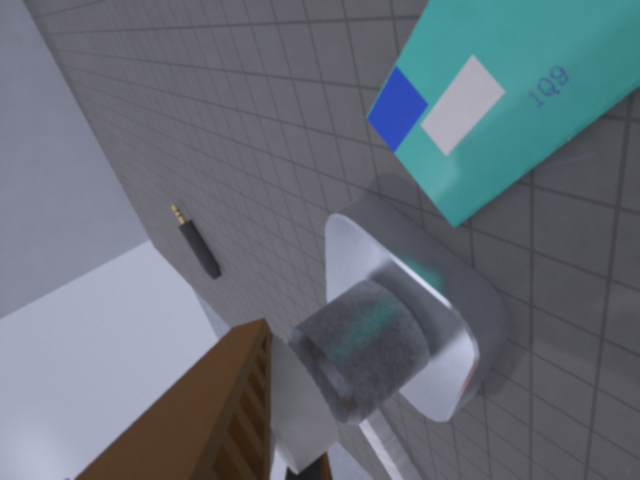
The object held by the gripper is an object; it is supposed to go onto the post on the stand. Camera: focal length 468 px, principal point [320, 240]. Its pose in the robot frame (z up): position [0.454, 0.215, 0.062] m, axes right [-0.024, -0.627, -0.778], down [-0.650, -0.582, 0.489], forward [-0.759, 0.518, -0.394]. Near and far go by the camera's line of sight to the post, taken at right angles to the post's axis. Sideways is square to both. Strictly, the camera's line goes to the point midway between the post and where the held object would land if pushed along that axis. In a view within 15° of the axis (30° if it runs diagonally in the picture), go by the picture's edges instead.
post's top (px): [315, 382]
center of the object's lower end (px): [300, 385]
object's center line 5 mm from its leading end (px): [282, 397]
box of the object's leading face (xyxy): [265, 330, 339, 441]
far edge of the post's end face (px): [307, 388]
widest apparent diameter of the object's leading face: 131 px
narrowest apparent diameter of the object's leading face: 26 px
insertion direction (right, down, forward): [0.78, -0.49, 0.39]
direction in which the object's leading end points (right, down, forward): [0.80, -0.47, 0.38]
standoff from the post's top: 2 mm
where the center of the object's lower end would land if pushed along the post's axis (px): [307, 379]

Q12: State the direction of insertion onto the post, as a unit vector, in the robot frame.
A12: [0.00, 0.00, -1.00]

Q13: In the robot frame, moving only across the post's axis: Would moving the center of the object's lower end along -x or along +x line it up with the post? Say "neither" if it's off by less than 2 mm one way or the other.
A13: +x

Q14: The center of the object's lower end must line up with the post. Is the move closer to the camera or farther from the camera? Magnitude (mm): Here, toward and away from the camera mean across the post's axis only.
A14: closer, 5 mm

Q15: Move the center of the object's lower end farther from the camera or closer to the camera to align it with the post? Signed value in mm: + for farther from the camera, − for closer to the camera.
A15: -5

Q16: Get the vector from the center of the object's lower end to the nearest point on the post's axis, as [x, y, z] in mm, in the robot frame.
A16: [4.4, -3.3, 0.0]

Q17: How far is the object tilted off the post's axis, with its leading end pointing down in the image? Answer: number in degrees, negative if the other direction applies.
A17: 2

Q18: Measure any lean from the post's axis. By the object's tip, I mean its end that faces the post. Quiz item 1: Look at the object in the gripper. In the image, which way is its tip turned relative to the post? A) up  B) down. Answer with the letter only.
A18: B

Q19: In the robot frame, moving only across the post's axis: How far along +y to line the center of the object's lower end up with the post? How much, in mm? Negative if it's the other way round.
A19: -3

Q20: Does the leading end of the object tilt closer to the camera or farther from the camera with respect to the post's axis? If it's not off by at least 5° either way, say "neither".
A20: neither
